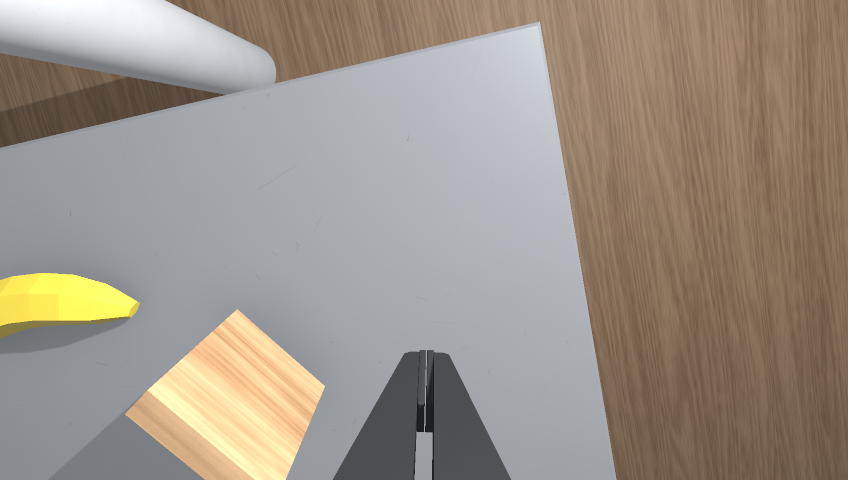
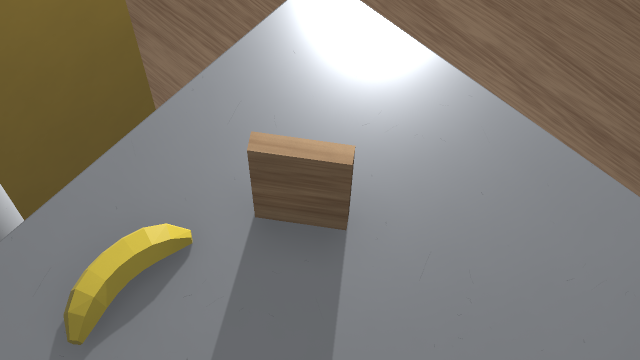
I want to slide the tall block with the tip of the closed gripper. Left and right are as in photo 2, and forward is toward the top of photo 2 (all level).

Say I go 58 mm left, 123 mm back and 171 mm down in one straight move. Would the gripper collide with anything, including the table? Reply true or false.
true
